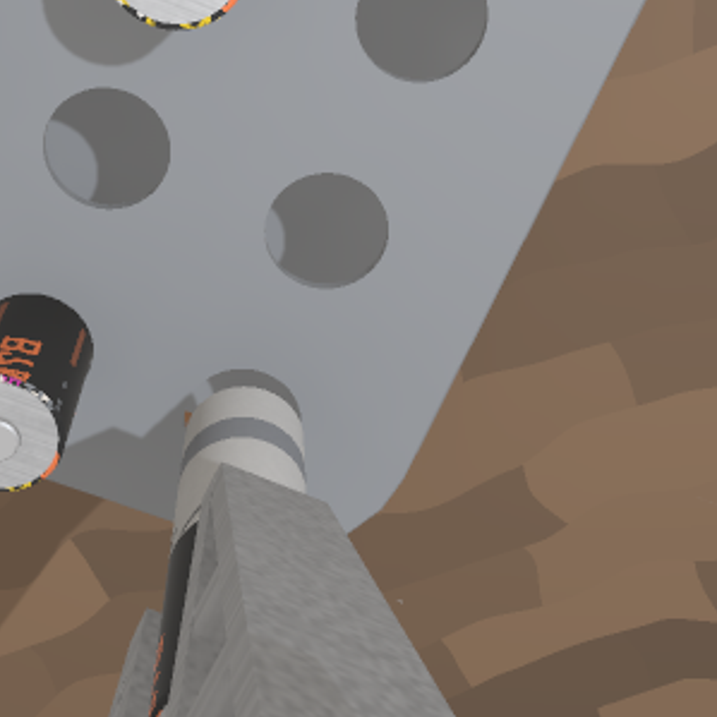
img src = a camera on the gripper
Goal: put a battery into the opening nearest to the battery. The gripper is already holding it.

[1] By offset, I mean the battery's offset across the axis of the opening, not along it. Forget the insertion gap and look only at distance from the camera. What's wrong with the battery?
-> Too close to the camera.

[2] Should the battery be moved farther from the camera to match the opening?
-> Yes

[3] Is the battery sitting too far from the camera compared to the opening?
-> No
